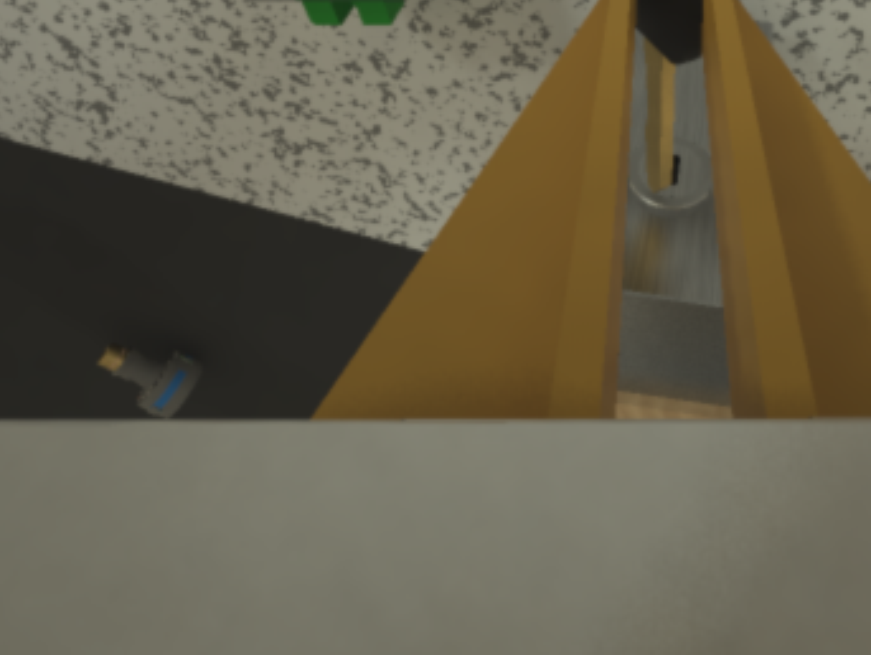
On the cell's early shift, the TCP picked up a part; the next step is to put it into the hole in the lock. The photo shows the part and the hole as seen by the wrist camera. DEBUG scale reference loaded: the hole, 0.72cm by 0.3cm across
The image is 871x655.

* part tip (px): [656, 187]
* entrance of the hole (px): [671, 169]
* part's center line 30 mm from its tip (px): [659, 48]
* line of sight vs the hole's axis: 39°
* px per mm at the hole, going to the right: 5.2
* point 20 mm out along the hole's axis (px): [678, 96]
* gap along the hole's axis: 2.0 mm
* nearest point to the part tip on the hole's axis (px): [672, 163]
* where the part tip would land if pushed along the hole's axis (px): [656, 194]
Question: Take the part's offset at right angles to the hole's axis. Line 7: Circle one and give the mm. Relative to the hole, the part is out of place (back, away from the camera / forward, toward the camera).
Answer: Forward, toward the camera, 6.0 mm
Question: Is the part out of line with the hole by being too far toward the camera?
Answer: Yes
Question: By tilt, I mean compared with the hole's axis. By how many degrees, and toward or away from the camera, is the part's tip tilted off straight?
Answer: 11 degrees, toward the camera.
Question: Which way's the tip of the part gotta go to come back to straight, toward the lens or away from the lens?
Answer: Away
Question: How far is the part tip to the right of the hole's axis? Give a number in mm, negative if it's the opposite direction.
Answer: -2.4
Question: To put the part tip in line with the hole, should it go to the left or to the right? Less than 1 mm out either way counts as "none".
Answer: right
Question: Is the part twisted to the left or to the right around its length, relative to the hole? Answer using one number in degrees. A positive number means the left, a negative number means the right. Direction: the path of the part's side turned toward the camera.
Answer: -35
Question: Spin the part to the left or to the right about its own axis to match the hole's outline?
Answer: left
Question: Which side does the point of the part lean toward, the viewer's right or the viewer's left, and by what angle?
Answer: The viewer's right, 3°
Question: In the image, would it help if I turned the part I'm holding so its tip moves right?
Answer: No
